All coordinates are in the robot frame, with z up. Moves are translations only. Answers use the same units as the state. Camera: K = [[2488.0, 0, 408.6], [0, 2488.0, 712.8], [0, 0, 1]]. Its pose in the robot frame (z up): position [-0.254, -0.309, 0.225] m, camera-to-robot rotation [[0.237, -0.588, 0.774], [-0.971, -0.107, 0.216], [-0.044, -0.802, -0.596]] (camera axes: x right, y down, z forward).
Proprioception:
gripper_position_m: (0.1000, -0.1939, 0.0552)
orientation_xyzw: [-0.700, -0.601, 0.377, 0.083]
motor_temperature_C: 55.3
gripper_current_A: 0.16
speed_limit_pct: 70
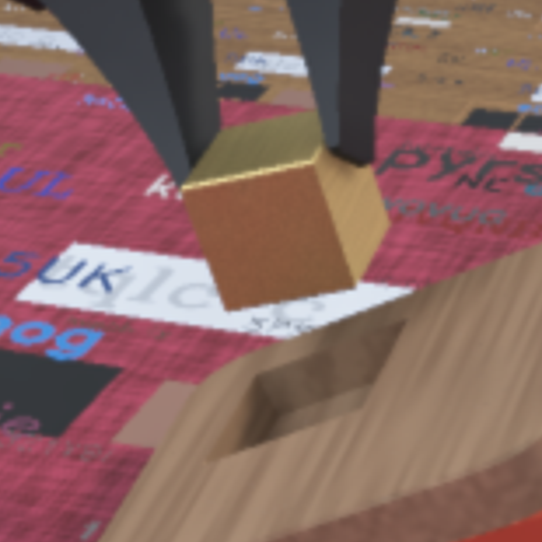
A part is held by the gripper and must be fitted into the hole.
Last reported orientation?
[-0.700, -0.601, 0.377, 0.083]
